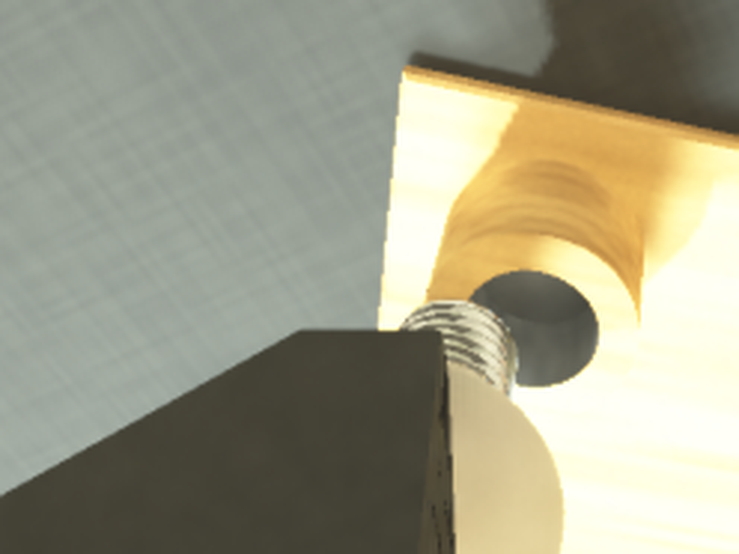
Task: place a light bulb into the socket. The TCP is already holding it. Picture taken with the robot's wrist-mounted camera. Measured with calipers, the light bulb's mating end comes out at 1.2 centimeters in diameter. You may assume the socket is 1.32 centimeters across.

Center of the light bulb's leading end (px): (456, 353)
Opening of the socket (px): (530, 331)
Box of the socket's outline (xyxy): [461, 270, 599, 388]
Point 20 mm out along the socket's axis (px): (510, 457)
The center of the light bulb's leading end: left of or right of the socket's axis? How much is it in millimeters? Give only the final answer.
6.5 mm left
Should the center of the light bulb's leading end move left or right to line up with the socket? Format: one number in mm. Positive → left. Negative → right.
-6.5
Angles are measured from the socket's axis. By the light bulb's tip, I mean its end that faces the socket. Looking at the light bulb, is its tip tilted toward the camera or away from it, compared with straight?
away
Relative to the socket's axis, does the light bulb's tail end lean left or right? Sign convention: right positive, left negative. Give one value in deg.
-0.9
